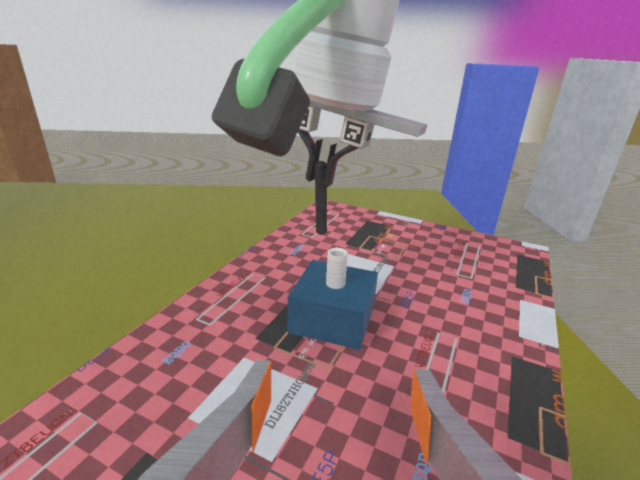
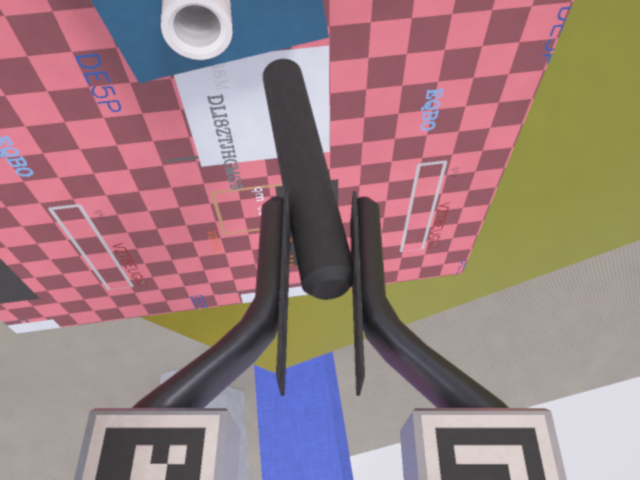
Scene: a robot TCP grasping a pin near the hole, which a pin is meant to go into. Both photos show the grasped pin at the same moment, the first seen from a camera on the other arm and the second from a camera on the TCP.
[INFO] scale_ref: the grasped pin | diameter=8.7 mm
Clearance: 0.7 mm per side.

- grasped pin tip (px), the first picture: (321, 233)
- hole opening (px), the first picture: (337, 252)
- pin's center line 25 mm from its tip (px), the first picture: (321, 203)
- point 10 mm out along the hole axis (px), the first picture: (338, 240)
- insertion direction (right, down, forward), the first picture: [-0.04, 0.89, 0.46]
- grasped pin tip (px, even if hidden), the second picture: (281, 72)
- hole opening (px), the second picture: (197, 29)
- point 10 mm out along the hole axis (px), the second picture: (197, 58)
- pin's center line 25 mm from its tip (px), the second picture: (299, 150)
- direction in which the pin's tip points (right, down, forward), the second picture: [-0.18, -0.78, 0.60]
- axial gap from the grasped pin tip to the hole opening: 9 mm
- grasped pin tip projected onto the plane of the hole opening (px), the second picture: (277, 46)
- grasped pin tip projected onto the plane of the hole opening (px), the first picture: (321, 243)

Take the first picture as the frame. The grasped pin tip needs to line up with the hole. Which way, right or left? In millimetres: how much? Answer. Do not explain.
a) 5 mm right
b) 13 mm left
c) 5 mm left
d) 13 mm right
d

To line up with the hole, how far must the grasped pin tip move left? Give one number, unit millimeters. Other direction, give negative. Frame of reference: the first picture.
-13

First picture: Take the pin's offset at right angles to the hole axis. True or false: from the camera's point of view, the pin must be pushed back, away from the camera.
False

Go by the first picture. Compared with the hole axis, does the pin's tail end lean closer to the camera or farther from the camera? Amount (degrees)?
1° closer

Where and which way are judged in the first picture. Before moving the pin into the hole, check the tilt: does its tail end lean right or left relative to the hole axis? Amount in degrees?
3° left

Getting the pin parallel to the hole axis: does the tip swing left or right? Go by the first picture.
left
